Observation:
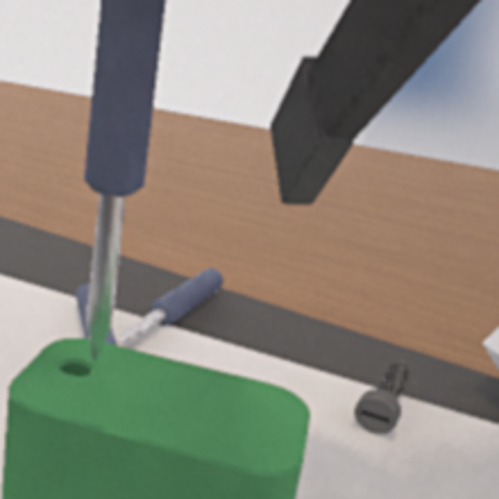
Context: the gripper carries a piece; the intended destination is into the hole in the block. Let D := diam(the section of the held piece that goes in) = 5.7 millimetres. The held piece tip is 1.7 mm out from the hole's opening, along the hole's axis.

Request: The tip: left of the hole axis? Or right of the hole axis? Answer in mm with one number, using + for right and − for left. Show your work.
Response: Tip at [95, 359], hole at [76, 367]
Gap along the axis ≈ 1.7 mm
Pushed straight in, it lands at [94, 366]
Its miss has a component of 17.8 px right
Scale that way ≈ 4.45 px/mm
Offset = 17.8 / 4.45 = 4.0 mm
Answer: 4.0
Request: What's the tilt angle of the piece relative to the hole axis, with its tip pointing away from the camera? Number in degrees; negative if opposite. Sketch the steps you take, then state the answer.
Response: If it were straight, the piece would be seen about 63° from end-on
It's seen about 63° from end-on
Its upper end leans 63 - 63 = 0°
Answer: 0
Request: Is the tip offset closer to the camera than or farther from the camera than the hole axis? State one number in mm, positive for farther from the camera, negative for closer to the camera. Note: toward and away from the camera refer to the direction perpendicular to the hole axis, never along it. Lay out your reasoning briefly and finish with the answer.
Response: Tip at [95, 359], hole at [76, 367]
Gap along the axis ≈ 1.7 mm
Pushed straight in, it lands at [94, 366]
Its miss has a component of 2.8 px farther from the camera
Scale that way ≈ 2.07 px/mm
Offset = 2.8 / 2.07 = 1.4 mm
Answer: 1.4
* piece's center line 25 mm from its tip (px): [106, 255]
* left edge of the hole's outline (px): [61, 365]
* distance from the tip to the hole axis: 4.2 mm
